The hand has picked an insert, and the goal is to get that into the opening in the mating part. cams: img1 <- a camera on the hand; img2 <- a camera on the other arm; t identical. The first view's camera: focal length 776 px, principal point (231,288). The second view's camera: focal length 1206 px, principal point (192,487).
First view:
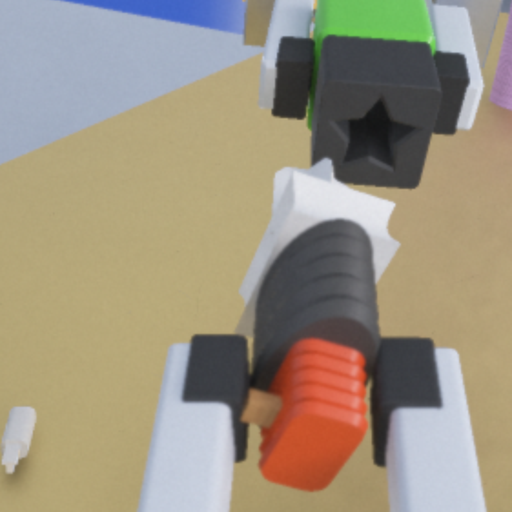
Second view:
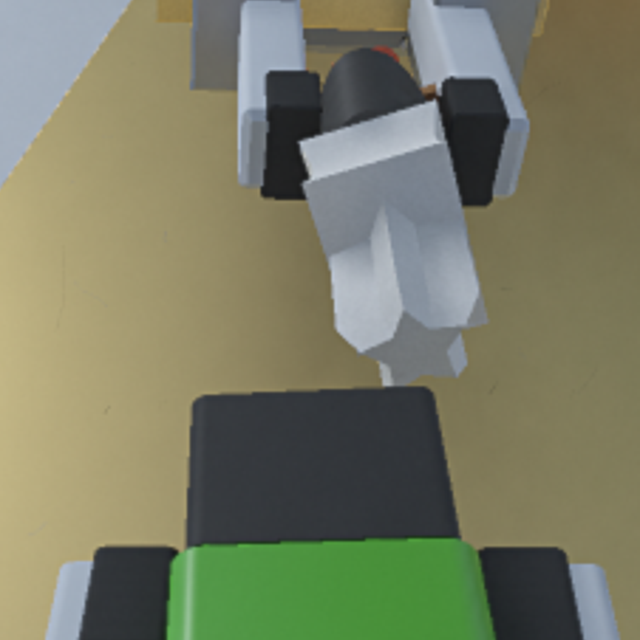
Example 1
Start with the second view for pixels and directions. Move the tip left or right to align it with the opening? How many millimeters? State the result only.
left, 17.3 mm
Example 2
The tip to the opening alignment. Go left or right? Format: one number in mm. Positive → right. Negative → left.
-17.3
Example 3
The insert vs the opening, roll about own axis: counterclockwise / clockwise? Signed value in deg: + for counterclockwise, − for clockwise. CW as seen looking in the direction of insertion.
-15
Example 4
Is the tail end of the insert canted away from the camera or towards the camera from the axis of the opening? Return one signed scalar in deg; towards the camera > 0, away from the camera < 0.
+1
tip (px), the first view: (312,184)
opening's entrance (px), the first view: (373,137)
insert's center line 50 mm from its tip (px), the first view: (311,319)
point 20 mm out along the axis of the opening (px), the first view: (377,178)
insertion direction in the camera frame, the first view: [0.08, -0.68, 0.73]
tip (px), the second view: (415,352)
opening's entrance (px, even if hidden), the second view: (313,480)
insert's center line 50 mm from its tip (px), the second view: (387,187)
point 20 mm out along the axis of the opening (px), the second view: (307,392)
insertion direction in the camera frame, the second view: [-0.03, 0.69, -0.73]
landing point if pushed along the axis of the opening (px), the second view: (436,469)
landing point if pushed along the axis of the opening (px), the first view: (313,128)
